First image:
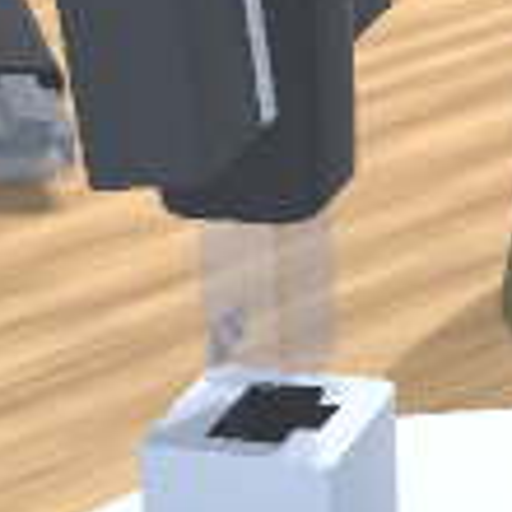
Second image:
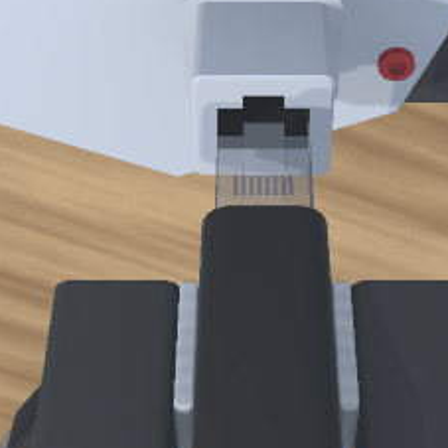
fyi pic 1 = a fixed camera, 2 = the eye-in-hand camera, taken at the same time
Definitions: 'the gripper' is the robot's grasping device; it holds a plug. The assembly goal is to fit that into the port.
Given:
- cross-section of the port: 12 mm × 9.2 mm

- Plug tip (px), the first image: (266, 360)
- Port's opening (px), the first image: (267, 412)
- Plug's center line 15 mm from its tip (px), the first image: (259, 192)
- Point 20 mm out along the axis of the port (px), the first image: (257, 190)
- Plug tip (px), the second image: (263, 154)
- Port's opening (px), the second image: (263, 129)
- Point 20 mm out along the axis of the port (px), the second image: (264, 246)
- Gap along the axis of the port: 4.8 mm
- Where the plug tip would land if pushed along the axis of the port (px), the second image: (263, 128)
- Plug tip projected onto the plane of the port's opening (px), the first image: (268, 412)
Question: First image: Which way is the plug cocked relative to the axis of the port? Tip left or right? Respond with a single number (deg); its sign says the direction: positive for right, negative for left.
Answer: 0
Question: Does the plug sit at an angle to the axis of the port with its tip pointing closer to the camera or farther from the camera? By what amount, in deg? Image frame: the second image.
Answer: 0°
